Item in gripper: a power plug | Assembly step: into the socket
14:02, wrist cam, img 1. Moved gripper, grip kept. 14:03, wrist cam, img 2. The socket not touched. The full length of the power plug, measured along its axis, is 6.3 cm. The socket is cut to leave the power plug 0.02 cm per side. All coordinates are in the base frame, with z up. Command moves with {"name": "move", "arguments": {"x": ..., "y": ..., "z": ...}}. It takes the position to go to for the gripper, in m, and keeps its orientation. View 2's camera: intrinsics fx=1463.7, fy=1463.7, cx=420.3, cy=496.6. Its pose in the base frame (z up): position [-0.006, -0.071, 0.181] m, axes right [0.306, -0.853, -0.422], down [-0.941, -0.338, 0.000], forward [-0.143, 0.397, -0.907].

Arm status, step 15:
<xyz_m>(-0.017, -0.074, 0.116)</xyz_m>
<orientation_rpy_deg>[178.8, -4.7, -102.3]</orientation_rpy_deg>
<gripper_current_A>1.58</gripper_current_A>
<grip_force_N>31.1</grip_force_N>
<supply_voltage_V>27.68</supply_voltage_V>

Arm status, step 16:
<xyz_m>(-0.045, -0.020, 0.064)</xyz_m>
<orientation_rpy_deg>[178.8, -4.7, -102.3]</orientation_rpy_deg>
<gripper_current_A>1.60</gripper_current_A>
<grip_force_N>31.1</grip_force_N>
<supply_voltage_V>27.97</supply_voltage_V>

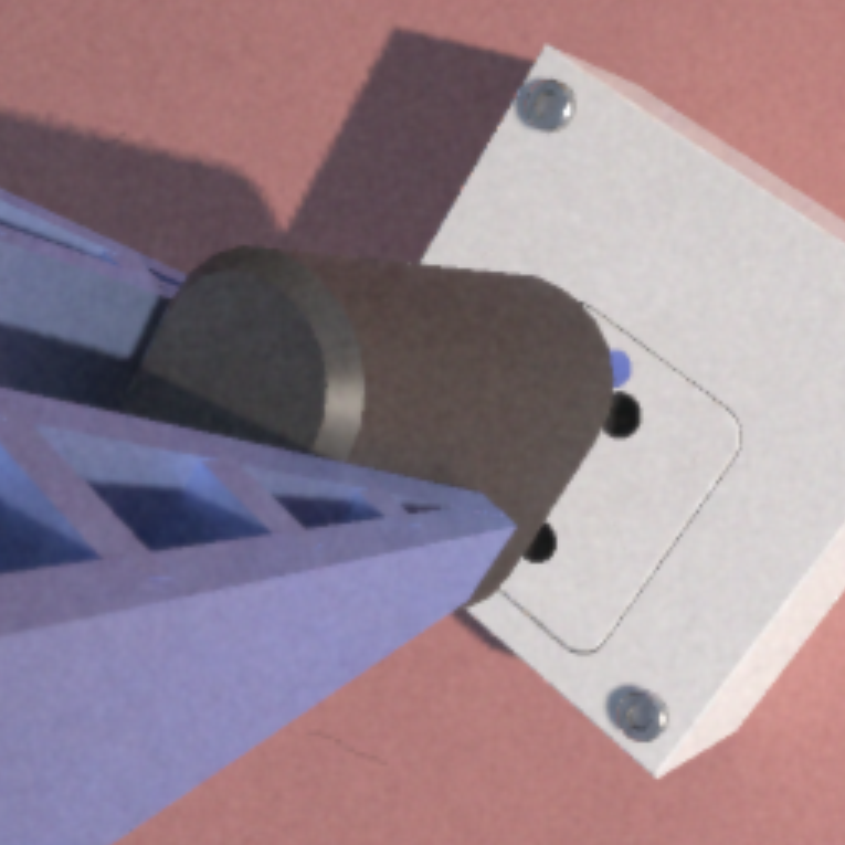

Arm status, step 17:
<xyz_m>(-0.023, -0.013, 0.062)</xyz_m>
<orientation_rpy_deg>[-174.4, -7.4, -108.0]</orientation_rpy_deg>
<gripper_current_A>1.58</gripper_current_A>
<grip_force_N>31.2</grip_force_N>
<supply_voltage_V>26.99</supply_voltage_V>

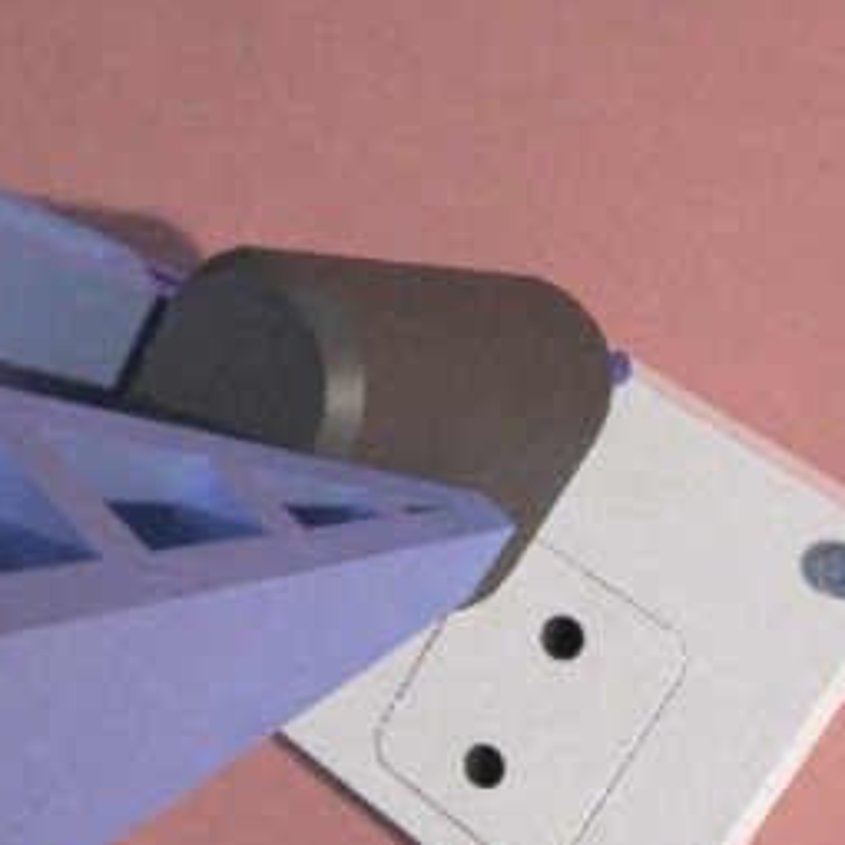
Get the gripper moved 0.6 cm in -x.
{"name": "move", "arguments": {"x": -0.029, "y": -0.013, "z": 0.062}}
